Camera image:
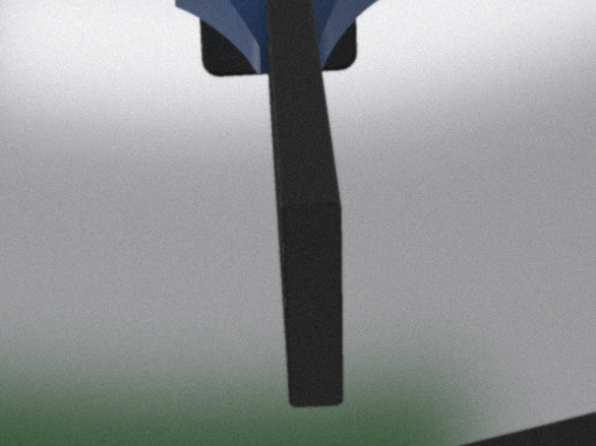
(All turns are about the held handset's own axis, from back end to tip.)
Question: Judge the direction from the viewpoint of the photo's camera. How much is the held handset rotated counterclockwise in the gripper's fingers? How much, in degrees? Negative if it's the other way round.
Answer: 0.0
